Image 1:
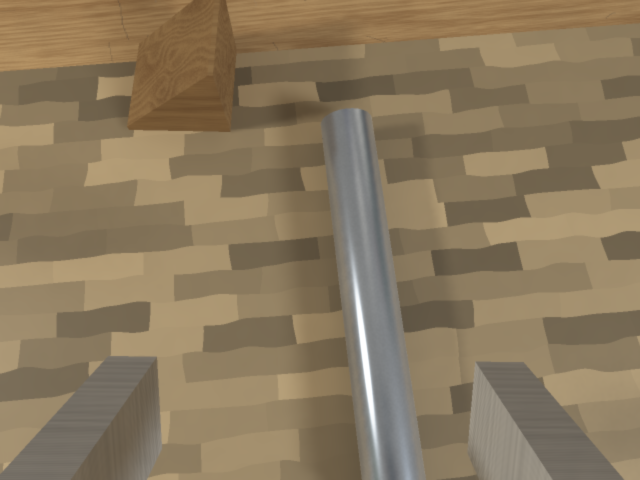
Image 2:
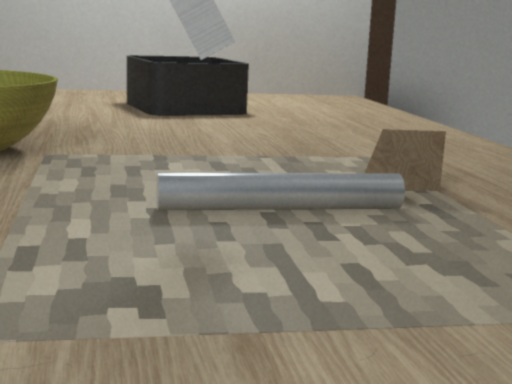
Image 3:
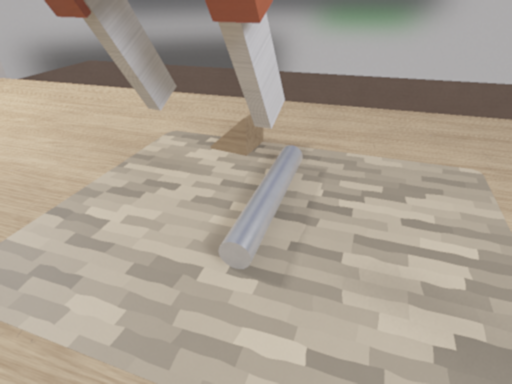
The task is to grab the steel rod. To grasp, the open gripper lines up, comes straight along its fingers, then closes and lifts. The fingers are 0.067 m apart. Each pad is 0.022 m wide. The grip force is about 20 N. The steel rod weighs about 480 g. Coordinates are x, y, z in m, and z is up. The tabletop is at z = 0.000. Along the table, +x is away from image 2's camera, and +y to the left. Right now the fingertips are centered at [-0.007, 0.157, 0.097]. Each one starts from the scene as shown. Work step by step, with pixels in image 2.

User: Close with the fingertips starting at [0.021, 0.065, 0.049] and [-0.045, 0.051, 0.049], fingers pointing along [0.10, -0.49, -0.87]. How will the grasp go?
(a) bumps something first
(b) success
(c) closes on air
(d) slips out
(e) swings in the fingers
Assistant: Open fingertips: [354, 123] and [391, 140]
Their height above the table: 0.049 m
Way in: clear.
Between the pads: nothing. They close 0.025 m short of it.
Answer: c

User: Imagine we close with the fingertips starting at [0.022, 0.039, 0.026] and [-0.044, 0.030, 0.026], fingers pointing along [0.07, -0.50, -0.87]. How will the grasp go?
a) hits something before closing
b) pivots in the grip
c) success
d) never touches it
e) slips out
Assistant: Open fingertips: [389, 159] and [423, 181]
Their height above the table: 0.026 m
Way in: clear.
The fingers overlap it by 0.002 m from their tips.
They meet a corner or a slope.
That's too steep for friction to hold.
Answer: e
